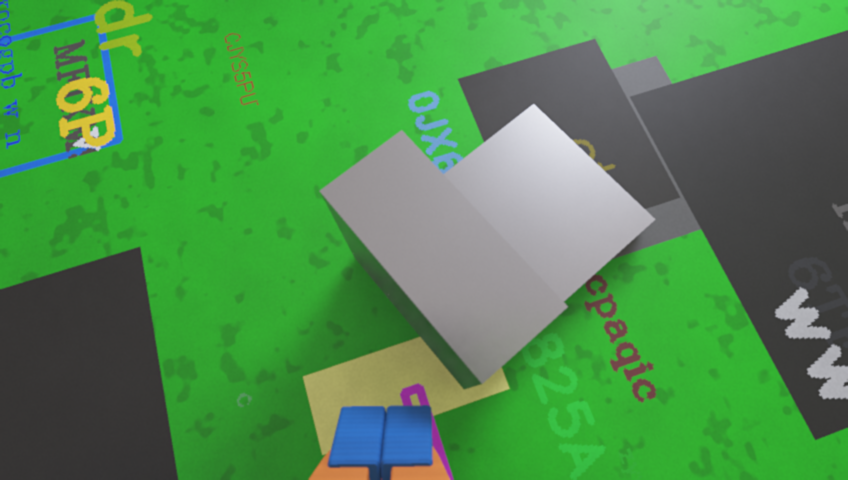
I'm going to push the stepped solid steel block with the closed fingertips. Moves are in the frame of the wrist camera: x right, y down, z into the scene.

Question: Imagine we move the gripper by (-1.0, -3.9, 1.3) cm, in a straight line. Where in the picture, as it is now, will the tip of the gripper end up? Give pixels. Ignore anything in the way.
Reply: (351, 249)

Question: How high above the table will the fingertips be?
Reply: 4.0 cm

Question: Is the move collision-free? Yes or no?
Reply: No
